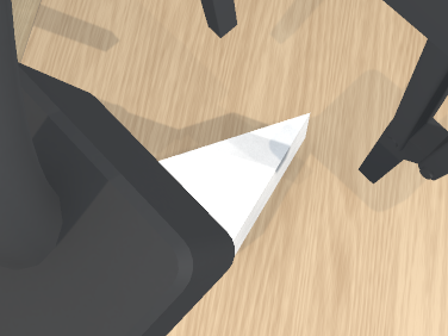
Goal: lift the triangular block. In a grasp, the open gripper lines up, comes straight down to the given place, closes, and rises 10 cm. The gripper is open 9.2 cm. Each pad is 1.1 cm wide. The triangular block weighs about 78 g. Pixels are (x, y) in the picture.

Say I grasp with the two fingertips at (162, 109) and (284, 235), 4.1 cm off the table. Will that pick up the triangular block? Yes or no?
No
